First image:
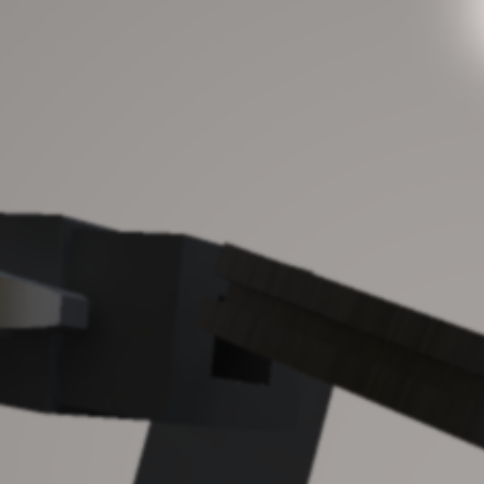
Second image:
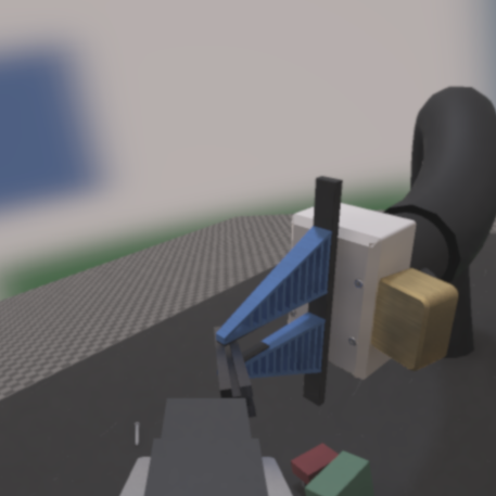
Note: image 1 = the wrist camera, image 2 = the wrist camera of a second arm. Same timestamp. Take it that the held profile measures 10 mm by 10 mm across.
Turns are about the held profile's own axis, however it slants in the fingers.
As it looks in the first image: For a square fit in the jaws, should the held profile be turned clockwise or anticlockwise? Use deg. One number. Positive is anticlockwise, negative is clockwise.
7
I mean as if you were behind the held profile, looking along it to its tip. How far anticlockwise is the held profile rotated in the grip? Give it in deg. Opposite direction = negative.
-7
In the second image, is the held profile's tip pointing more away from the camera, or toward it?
Toward
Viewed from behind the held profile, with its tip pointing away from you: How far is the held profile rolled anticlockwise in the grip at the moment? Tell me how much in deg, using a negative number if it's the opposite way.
-7
